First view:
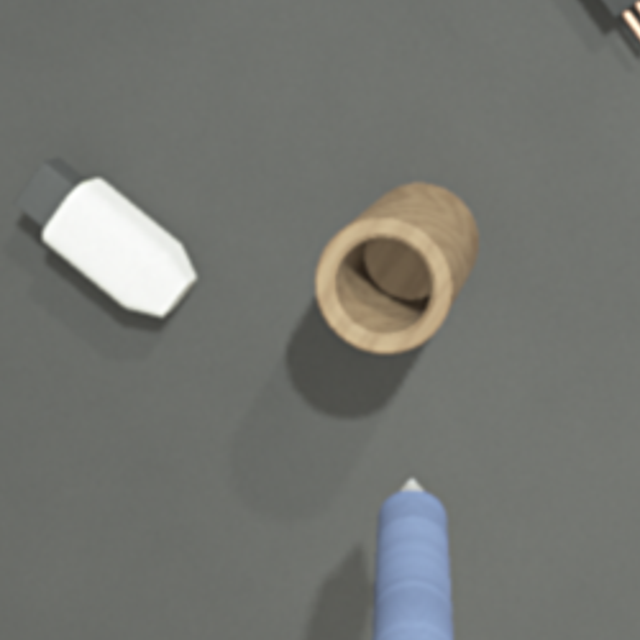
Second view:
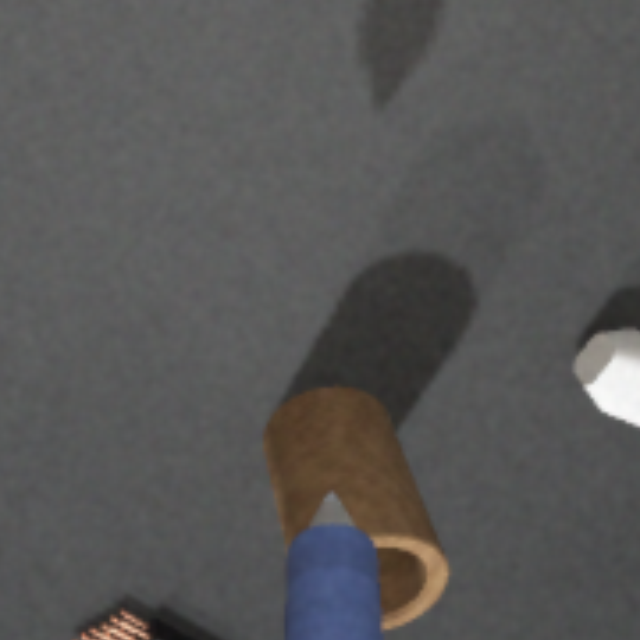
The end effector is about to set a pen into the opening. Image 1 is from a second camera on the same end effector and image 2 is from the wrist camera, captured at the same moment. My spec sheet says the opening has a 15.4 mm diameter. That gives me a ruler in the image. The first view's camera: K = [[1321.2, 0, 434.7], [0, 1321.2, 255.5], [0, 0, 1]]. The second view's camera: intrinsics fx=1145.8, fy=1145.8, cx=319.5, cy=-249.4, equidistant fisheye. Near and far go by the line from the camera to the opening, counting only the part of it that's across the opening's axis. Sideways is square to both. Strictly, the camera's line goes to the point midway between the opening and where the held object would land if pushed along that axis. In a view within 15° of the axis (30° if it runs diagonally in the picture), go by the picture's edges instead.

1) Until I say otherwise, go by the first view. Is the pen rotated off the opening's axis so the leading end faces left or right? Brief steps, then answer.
Leading end at (411, 482)
30 mm back along its center line: (412, 588)
If it were straight, that would be at (373, 567)
The difference has a component of 44.3 px right
At about 7.68 px/mm, that's 44.3 / 7.68 = 5.8 mm
Its rear end leans asin(5.8 / 30) = 11° that way, so its leading end points left
Final answer: Left
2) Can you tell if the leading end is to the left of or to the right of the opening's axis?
Right
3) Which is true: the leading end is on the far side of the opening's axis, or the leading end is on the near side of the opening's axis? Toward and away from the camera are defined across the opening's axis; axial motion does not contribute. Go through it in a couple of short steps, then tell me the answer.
The first view: leading end at (411, 482), opening at (382, 286)
The second view: leading end at (331, 495), opening at (375, 587)
Let g be the gap along the axis, d the offset away from the first view's camera, and s the offset to the right in the first view
s ≈ 19.3 mm
In the first view it looks 20.0 mm out along the axis: 0.29 g + 0.94 d - 0.16 s = 20.0
In the second view it looks -12.8 mm out along the axis: 0.75 g - 0.52 d - 0.41 s = -12.8
Solving: g = 8.7 mm, d = 21.9 mm
Final answer: Far side
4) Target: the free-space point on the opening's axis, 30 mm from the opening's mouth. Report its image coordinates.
(340, 337)
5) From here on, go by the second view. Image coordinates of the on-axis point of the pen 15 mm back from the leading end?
(332, 572)
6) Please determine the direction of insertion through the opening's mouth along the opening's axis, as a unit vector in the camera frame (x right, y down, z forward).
[-0.17, -0.08, 0.98]
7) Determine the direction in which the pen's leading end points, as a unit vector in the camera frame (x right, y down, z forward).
[0.00, 0.00, 1.00]
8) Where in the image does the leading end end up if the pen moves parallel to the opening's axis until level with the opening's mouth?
(318, 452)
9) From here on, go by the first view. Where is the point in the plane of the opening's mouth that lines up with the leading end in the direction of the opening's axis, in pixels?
(420, 462)
